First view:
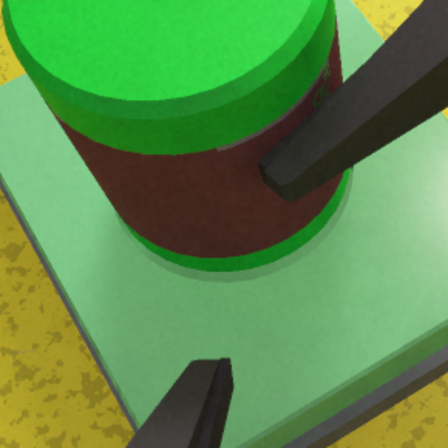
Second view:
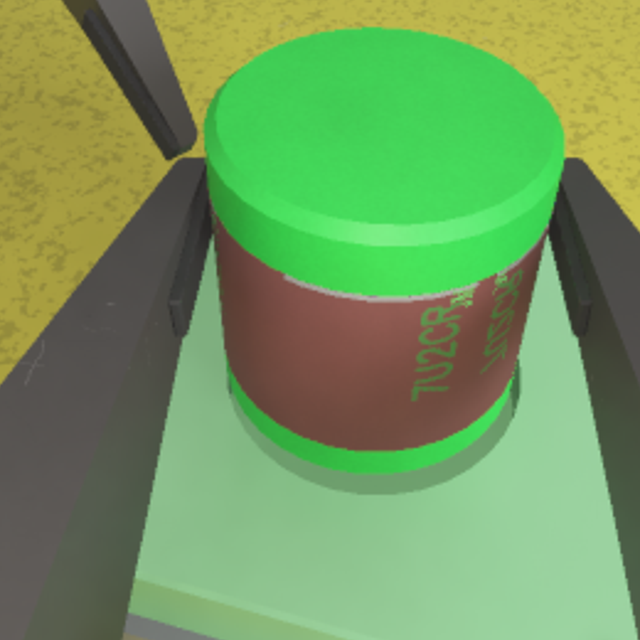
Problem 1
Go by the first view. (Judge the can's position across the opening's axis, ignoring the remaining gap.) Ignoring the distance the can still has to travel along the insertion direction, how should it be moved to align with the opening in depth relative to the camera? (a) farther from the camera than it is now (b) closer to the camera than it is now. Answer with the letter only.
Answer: a
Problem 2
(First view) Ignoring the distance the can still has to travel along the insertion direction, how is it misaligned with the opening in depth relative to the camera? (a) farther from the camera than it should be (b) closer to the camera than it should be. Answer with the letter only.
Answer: b
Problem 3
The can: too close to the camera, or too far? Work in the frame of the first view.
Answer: Too close
